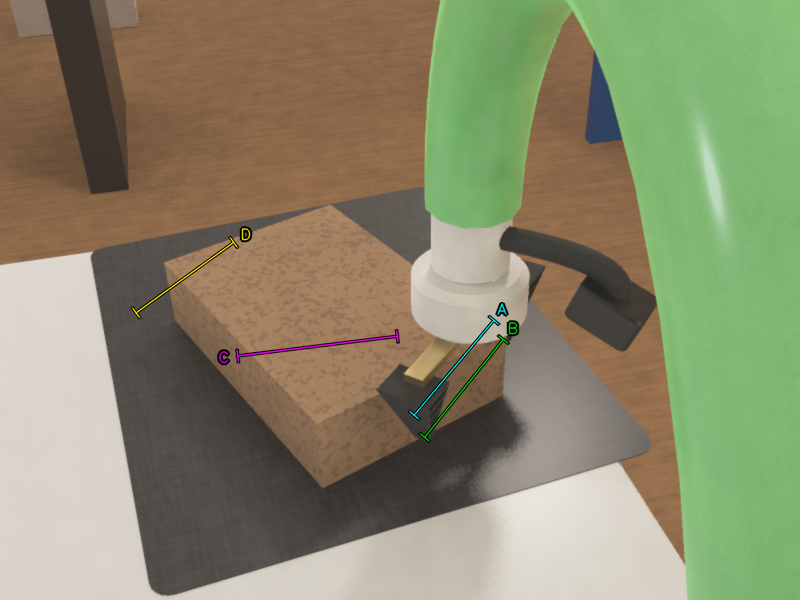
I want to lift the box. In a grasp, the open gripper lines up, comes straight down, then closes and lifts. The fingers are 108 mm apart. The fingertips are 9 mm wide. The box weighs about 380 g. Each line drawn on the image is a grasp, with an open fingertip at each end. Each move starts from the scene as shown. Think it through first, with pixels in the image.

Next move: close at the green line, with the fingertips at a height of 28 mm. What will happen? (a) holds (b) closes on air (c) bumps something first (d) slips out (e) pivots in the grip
Open fingertips: (424, 437) and (503, 339)
Way in: clear.
The fingers overlap it by 24 mm from their tips.
They meet a corner or a slope.
That's too steep for friction to hold.
Answer: d

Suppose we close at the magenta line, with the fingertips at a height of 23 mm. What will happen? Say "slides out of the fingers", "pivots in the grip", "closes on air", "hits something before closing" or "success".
Open fingertips: (237, 355) and (397, 336)
Way in: a finger hits the box at (395, 299).
Answer: hits something before closing
